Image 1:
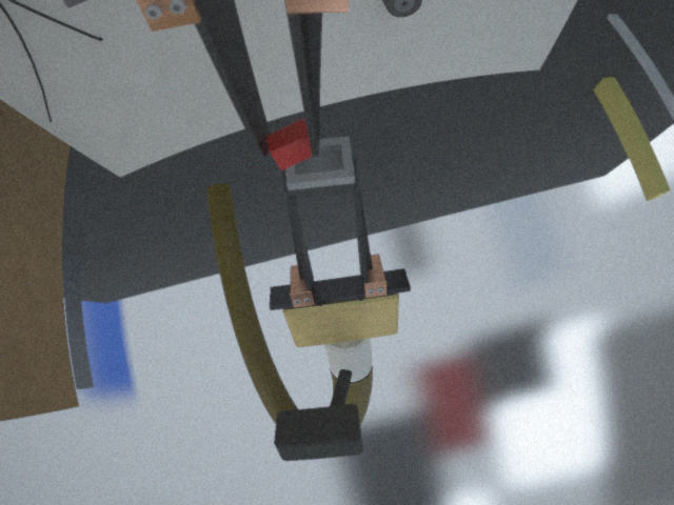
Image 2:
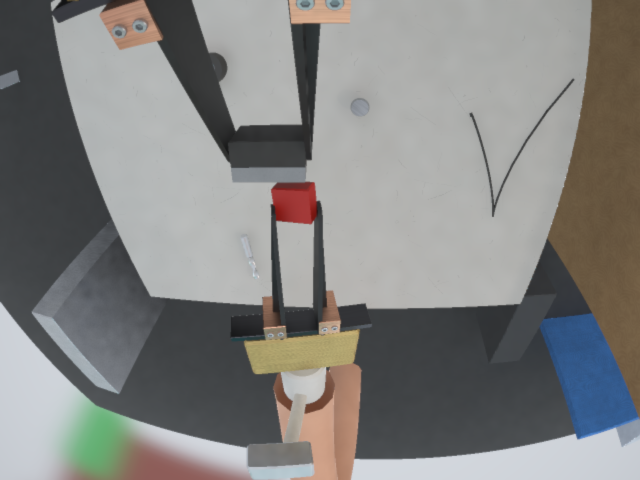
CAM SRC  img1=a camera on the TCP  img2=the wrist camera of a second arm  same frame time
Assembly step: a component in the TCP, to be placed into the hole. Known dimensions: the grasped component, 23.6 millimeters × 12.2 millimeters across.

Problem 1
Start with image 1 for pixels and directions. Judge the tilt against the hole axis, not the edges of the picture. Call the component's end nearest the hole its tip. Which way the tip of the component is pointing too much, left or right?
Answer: It points too much to the right.

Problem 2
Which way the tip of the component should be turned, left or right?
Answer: It should be turned to the left.

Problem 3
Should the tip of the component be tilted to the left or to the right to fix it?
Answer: The tip should be tilted to the left.

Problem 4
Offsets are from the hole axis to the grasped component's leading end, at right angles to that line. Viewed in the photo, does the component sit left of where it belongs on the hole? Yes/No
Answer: Yes

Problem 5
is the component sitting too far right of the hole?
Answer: no

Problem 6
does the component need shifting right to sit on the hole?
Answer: yes

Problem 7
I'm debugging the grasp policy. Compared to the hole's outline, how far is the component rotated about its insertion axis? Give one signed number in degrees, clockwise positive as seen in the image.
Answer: -17.7°

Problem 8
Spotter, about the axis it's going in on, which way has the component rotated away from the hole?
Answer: Counterclockwise

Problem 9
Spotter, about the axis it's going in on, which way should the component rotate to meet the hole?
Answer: Clockwise

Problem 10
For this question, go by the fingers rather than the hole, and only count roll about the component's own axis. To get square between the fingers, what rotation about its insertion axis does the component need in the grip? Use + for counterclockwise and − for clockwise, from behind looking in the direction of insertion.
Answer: -26.2°

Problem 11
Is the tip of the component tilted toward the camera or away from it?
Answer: away
